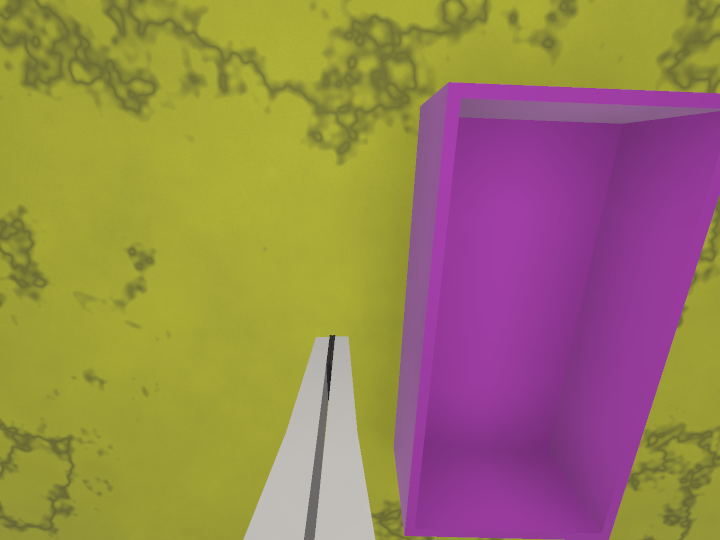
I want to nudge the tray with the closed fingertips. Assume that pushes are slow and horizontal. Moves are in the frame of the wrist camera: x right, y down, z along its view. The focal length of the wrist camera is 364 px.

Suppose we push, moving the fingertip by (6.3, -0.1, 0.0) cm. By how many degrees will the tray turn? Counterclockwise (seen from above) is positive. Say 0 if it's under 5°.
0
